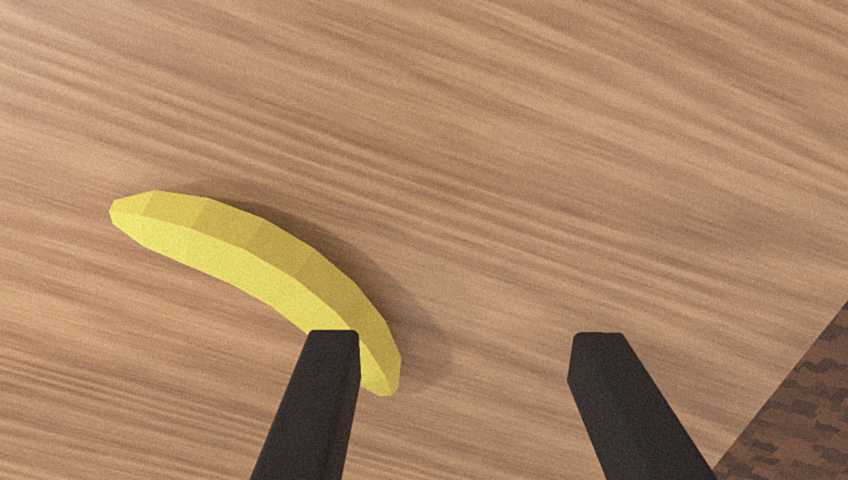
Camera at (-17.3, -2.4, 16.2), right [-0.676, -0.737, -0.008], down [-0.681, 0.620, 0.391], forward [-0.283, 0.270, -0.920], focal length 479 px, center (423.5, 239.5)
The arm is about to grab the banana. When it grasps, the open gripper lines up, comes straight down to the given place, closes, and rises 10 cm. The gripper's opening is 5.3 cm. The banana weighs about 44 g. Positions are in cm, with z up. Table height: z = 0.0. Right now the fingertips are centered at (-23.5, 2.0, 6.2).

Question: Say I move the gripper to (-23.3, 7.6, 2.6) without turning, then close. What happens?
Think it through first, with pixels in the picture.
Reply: Open fingertips: (258, 380) and (408, 381)
Their height above the table: 2.6 cm
Way in: clear.
Between the pads: nothing. They close 0.3 cm short of it.
Answer: The fingers miss it, and close on air.
